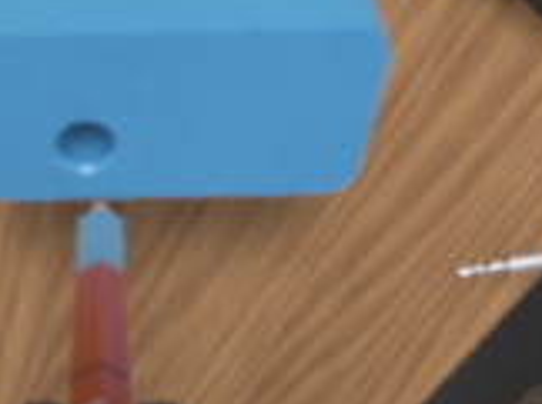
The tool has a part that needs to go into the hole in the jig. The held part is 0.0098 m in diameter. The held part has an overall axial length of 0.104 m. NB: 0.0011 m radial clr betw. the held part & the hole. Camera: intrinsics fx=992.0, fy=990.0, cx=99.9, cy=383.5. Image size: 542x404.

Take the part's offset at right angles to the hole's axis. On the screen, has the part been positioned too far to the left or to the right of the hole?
It has been positioned too far to the right.
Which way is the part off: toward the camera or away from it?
Away from the camera, 6.3 mm.
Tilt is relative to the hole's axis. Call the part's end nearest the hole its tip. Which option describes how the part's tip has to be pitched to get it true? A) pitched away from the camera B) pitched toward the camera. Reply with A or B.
B
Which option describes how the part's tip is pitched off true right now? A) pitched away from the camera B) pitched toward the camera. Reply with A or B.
A
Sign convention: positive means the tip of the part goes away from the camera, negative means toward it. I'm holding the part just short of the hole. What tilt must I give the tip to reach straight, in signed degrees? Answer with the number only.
-24
